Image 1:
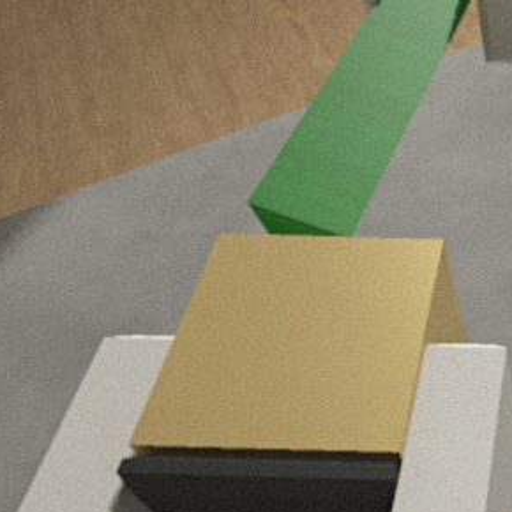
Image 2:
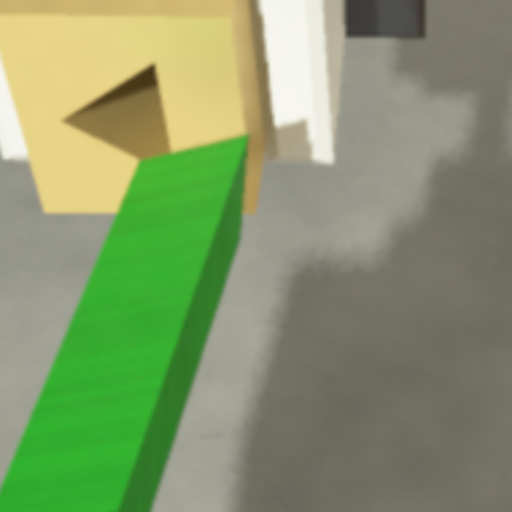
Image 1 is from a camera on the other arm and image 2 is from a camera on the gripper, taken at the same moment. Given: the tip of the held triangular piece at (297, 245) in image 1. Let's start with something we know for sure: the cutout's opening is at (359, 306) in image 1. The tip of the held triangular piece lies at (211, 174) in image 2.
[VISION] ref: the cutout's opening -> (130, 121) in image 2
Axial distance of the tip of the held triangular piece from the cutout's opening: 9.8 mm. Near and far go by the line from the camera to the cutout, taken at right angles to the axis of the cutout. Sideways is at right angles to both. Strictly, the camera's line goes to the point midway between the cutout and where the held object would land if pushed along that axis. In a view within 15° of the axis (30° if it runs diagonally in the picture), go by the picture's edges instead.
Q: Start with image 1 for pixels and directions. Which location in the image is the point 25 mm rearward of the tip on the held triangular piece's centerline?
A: (362, 129)
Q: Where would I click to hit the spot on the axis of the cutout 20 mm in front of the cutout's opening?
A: (389, 194)
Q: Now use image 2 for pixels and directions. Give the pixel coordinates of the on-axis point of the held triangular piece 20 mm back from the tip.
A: (163, 305)
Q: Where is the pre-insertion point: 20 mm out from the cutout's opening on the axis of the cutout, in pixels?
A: (99, 235)
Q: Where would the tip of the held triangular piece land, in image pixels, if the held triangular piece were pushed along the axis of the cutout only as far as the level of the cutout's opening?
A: (221, 121)
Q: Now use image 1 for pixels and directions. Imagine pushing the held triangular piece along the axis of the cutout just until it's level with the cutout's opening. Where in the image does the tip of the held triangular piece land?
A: (276, 303)
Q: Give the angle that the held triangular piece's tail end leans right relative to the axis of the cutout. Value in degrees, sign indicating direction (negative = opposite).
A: 7
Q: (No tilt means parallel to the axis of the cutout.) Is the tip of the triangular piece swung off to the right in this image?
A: No.
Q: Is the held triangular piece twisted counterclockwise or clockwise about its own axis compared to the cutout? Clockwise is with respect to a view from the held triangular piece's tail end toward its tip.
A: Clockwise
